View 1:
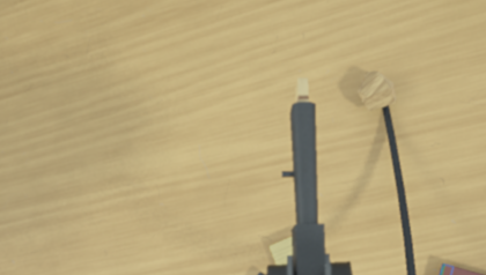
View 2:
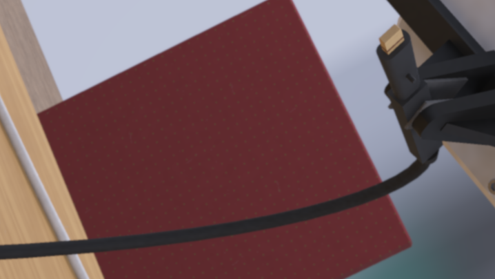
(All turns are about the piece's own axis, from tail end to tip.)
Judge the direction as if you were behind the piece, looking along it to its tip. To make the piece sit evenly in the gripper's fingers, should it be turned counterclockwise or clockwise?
counterclockwise
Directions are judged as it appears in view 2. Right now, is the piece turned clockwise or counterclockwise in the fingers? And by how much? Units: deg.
counterclockwise, 7 degrees
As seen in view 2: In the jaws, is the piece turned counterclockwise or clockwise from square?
counterclockwise
